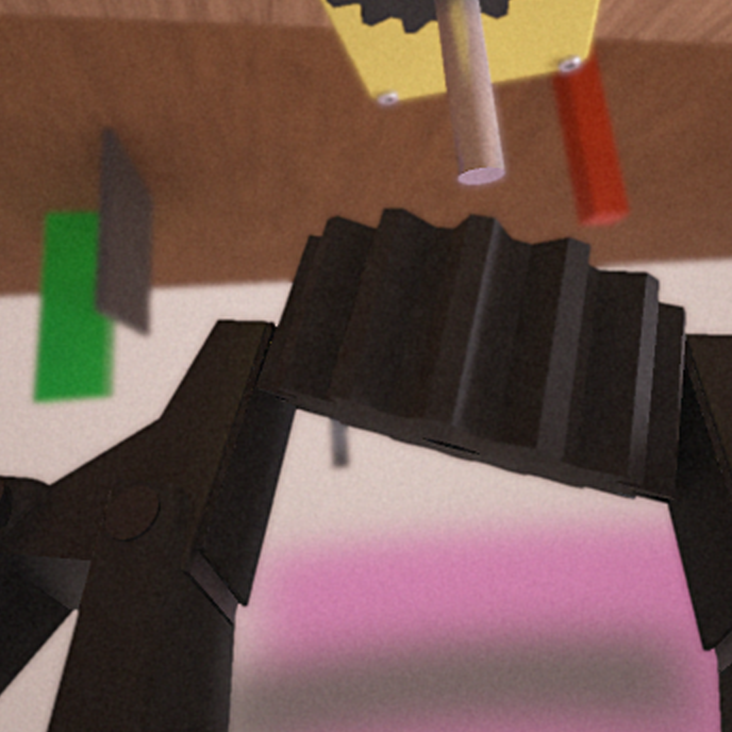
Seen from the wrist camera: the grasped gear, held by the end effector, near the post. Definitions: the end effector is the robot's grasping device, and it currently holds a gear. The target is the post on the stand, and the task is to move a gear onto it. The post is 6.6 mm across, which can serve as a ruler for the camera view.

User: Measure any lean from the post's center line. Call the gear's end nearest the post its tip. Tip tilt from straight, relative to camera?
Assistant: 11° away from the camera.
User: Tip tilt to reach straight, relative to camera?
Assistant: 11° toward the camera.
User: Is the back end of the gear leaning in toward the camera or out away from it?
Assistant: toward
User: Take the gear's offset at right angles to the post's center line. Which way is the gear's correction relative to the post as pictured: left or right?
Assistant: Right
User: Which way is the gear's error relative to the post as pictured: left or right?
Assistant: Left
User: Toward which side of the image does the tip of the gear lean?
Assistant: Right
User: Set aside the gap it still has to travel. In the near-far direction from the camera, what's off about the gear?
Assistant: It's too near the camera.
